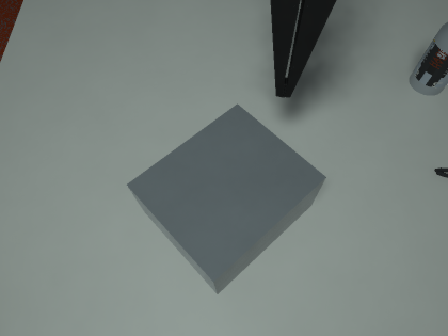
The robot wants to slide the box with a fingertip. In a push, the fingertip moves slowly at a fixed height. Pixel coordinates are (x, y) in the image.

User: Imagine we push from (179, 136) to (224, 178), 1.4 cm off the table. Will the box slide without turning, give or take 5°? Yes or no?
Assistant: No
